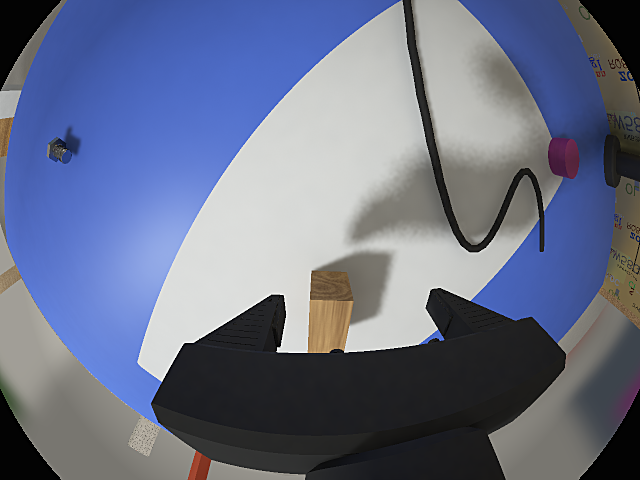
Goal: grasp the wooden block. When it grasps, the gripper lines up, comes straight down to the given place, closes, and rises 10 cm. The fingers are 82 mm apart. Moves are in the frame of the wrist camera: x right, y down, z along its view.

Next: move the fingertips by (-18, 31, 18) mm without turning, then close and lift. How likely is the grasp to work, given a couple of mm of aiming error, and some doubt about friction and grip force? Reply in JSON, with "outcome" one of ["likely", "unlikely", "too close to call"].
{"outcome": "unlikely"}

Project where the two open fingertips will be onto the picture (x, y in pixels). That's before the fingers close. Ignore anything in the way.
(264, 339) and (386, 337)

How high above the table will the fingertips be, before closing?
43 mm
